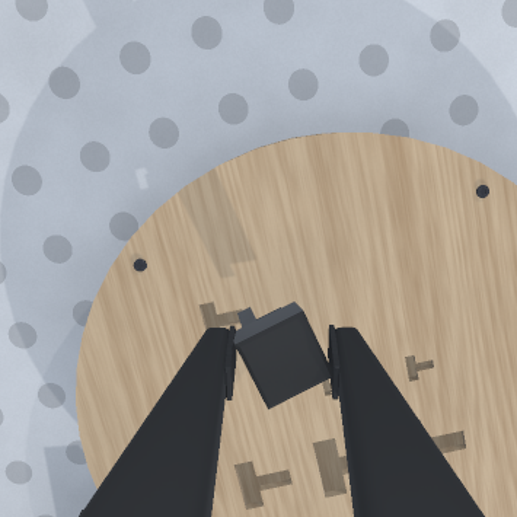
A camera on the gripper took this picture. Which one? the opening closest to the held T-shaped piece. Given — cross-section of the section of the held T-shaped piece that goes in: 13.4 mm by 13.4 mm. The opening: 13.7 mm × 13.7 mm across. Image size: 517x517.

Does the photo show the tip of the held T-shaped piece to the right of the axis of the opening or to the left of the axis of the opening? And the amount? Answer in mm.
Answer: 13.7 mm right
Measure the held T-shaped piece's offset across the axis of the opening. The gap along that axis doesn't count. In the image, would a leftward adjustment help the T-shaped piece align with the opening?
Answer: Yes
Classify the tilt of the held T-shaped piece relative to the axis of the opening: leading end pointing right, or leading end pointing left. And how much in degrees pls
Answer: 5 degrees left
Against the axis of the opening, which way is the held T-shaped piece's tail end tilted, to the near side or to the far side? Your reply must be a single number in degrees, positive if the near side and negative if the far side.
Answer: 7
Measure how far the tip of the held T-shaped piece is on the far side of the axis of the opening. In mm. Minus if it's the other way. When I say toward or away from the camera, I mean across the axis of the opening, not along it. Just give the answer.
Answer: -5.5
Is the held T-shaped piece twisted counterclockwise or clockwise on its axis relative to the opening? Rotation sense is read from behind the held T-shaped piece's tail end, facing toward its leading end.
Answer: counterclockwise
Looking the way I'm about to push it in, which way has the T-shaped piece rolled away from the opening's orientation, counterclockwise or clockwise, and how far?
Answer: Counterclockwise, 13°.
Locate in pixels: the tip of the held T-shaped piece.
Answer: [264, 321]
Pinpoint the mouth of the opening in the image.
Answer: [223, 319]
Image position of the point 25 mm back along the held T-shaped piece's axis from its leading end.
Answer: [272, 336]
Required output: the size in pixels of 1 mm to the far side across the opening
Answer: 2.8
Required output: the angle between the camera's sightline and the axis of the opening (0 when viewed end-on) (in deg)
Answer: 16
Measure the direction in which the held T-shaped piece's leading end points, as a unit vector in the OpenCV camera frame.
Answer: [-0.17, -0.18, 0.97]
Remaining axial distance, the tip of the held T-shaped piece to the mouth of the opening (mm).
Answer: 11.5 mm
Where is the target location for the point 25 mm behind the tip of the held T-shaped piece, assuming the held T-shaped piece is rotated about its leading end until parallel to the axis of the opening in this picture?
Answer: [262, 345]
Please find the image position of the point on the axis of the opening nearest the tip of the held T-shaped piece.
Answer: [220, 329]
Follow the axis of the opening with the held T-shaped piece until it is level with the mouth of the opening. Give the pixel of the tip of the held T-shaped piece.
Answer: [265, 312]
